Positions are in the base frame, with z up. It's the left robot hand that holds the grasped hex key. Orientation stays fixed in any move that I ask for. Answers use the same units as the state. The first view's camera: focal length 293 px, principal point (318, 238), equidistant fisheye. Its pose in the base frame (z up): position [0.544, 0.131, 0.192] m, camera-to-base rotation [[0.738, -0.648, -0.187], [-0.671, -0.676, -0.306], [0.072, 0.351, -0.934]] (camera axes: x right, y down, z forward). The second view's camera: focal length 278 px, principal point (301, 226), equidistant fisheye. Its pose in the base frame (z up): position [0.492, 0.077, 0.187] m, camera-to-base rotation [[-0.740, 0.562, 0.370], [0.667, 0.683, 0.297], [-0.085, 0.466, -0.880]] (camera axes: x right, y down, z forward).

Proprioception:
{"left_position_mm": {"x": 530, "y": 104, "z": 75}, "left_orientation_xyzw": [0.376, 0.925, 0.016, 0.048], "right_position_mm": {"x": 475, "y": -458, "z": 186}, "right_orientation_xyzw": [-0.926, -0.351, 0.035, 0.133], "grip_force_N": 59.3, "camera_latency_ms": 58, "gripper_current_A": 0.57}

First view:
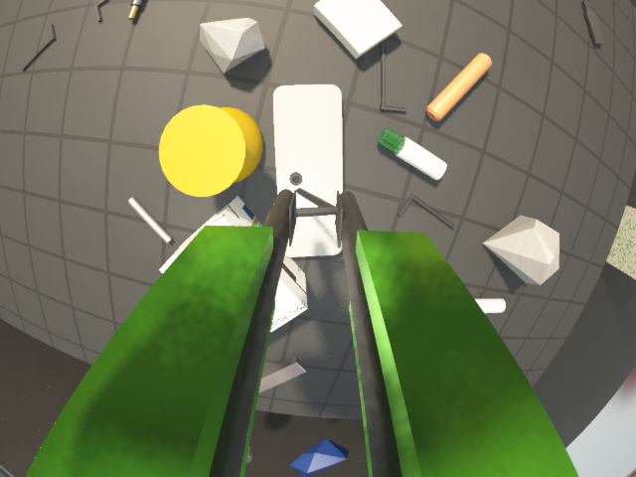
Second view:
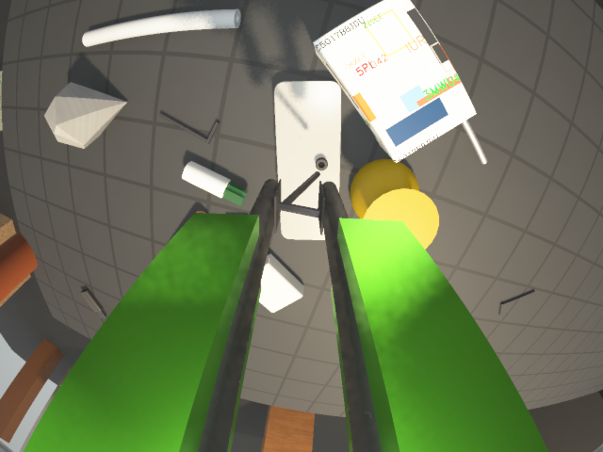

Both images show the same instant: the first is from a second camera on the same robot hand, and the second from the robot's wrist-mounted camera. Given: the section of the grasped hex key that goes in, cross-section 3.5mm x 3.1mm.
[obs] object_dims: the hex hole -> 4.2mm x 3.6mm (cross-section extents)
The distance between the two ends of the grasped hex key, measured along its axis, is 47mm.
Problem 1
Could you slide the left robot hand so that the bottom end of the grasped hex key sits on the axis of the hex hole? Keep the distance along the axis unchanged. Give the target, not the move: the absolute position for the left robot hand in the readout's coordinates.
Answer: {"x": 530, "y": 107, "z": 75}
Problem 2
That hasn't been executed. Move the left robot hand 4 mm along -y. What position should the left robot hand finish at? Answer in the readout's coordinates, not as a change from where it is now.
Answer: {"x": 530, "y": 100, "z": 75}
